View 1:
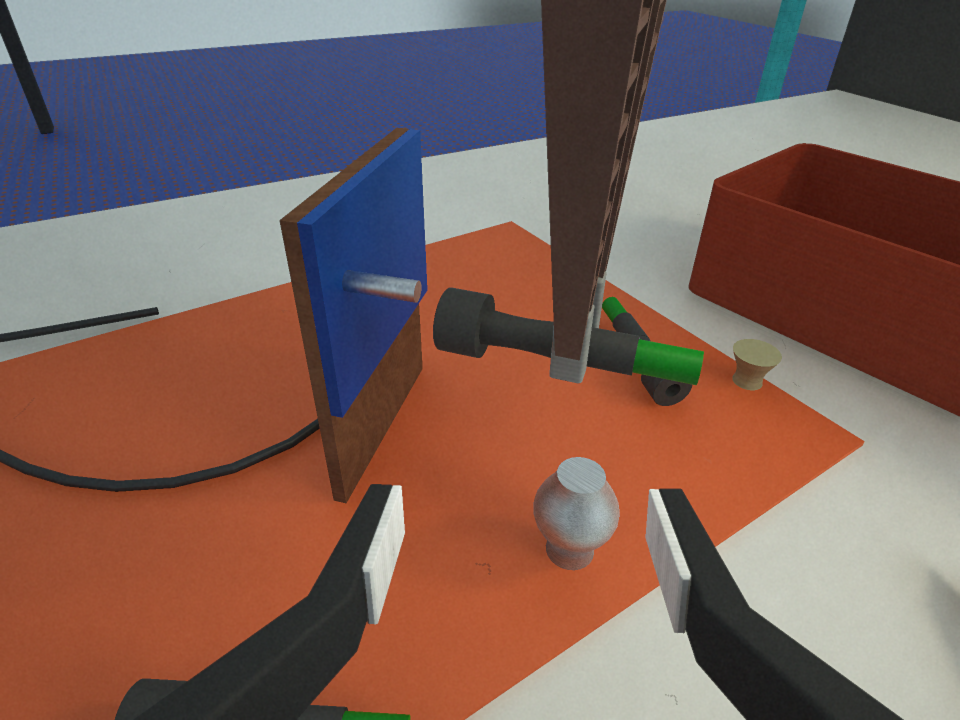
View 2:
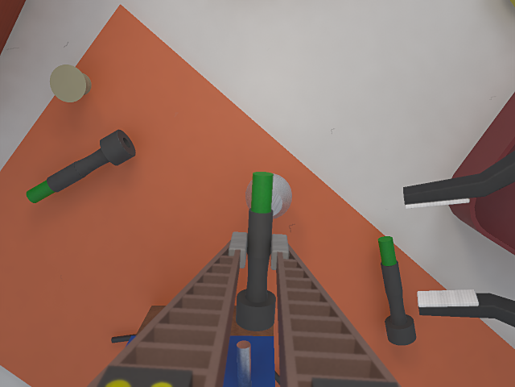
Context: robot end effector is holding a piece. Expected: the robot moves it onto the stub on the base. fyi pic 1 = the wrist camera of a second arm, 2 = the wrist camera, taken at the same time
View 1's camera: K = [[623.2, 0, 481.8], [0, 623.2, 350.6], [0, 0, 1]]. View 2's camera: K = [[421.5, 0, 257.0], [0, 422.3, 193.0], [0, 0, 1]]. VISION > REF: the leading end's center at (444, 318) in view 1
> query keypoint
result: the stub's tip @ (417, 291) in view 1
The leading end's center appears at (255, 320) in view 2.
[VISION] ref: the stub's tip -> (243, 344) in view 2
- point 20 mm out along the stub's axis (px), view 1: (486, 302)
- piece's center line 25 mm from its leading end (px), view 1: (532, 335)
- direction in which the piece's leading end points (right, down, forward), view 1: [-0.95, -0.19, 0.25]
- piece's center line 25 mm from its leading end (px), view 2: (257, 269)
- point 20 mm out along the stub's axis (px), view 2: (242, 303)
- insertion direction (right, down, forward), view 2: [0.01, 0.97, 0.24]
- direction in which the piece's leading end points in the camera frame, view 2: [-0.05, 0.97, 0.25]
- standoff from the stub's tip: 9 mm
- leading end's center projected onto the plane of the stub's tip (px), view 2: (255, 339)
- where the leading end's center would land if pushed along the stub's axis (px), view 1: (412, 313)

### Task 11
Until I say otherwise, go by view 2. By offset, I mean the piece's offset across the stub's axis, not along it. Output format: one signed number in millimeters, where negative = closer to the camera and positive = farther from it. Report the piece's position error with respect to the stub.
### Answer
4

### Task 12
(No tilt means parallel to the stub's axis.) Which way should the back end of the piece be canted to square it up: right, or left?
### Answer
It should be canted left.

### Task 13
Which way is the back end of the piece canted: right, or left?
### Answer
It's canted right.

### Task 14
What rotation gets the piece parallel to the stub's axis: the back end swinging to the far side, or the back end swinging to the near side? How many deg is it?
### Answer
0.6 degrees to the far side

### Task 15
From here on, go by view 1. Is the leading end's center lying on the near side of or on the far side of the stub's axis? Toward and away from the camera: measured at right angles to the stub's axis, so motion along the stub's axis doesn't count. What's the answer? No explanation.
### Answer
near side

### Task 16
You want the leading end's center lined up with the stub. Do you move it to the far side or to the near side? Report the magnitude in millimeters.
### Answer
2 mm to the far side

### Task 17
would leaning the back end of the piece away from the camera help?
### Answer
yes
